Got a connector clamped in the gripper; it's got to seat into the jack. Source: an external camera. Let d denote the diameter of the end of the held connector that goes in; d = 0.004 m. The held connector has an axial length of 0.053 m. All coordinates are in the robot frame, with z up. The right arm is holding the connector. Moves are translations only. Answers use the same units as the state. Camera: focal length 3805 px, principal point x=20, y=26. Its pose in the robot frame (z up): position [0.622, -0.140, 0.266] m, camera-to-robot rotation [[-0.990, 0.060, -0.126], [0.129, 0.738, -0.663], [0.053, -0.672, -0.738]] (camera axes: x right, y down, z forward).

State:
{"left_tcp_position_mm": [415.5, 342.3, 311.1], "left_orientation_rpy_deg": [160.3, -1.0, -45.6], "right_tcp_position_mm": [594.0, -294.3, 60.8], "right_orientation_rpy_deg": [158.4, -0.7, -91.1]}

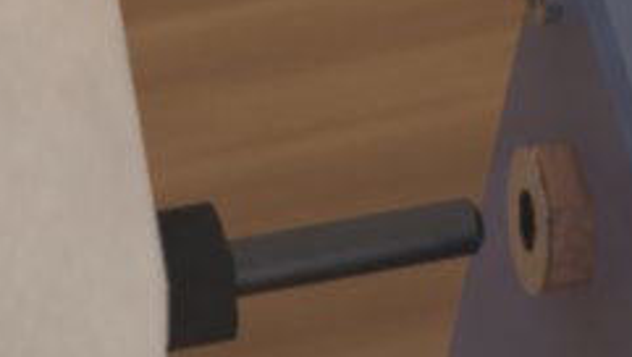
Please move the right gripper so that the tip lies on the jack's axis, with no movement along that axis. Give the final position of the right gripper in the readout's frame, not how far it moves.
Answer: [594.0, -294.2, 61.0]
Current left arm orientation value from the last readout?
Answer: [160.3, -1.0, -45.6]
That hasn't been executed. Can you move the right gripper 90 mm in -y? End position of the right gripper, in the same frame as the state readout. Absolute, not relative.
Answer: [594.0, -384.3, 60.8]
